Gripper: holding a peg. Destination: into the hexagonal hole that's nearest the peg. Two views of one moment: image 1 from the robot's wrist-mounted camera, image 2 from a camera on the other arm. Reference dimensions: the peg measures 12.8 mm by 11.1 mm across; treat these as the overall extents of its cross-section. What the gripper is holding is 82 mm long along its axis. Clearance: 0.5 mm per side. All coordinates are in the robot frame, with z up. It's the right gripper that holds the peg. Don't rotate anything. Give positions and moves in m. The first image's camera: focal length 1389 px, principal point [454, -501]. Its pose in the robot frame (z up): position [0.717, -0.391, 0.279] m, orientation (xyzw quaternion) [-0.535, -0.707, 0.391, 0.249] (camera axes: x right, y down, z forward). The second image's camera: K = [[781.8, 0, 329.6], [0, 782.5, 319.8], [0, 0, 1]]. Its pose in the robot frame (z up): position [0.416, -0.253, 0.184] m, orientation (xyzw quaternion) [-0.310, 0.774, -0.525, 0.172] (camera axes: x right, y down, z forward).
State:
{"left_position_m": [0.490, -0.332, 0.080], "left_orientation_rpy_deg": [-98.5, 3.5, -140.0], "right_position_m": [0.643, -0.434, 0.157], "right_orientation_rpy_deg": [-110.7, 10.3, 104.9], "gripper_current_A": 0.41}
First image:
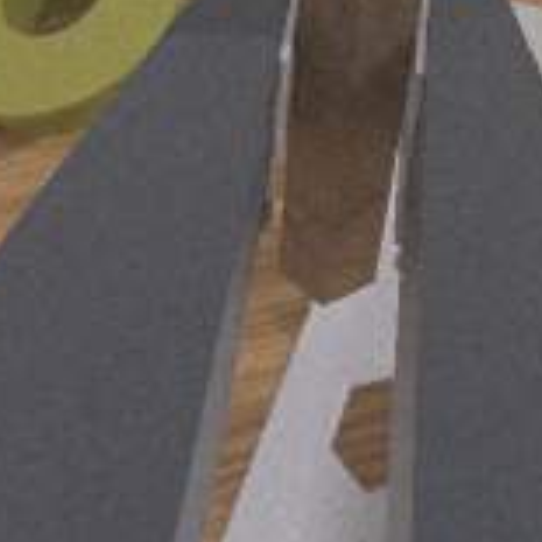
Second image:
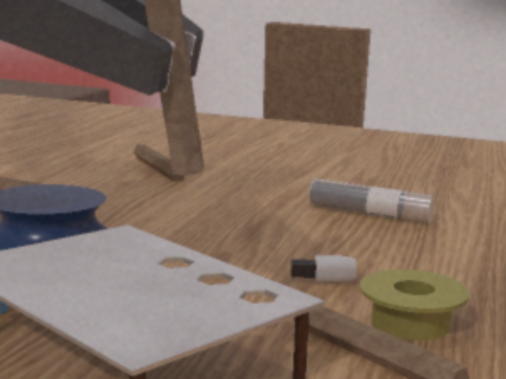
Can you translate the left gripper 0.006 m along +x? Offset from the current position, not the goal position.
[0.006, 0.000, 0.000]
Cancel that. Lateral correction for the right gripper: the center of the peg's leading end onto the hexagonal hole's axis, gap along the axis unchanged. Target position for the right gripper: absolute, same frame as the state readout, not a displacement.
[0.646, -0.430, 0.157]
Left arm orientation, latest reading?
[-98.5, 3.5, -140.0]
